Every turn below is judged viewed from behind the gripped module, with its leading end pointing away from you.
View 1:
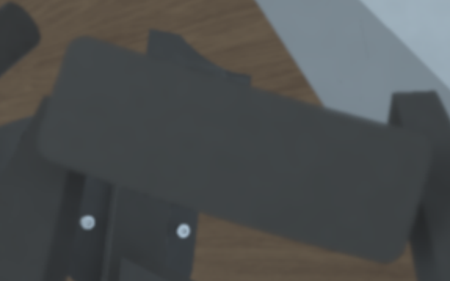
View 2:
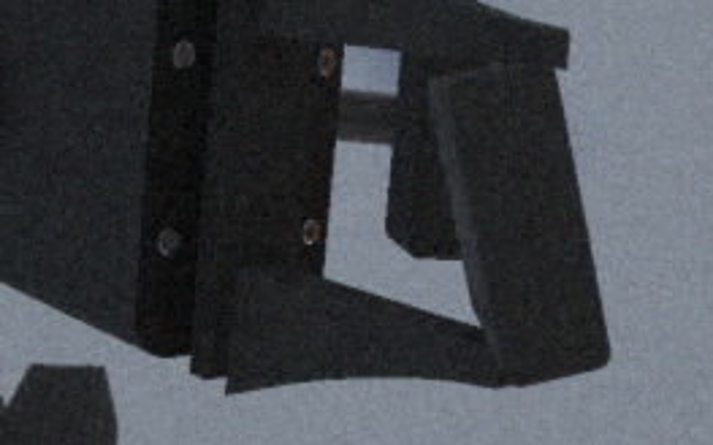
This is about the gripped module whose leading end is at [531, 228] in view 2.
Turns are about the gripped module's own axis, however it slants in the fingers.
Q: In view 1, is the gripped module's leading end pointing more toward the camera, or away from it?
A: Away

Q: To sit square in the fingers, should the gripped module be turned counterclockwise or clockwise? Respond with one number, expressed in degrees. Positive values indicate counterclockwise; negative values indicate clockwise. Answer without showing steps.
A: 17

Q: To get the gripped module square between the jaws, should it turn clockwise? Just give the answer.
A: No
